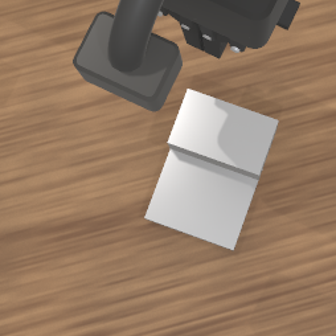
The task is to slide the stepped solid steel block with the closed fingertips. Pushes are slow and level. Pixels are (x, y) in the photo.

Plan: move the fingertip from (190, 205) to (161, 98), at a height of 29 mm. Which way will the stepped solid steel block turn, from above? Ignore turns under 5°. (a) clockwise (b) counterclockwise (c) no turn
a

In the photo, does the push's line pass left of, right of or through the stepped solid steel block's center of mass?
Left of it

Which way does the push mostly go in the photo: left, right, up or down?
up
